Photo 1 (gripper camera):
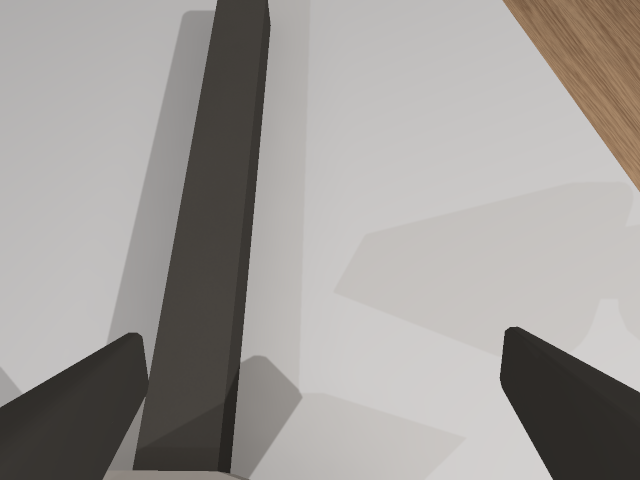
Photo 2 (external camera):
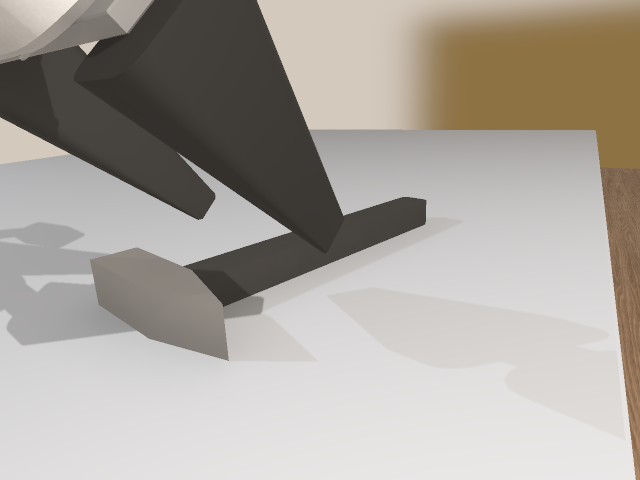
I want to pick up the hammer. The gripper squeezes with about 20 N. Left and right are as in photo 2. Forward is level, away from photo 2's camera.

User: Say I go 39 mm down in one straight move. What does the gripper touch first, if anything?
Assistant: The hammer
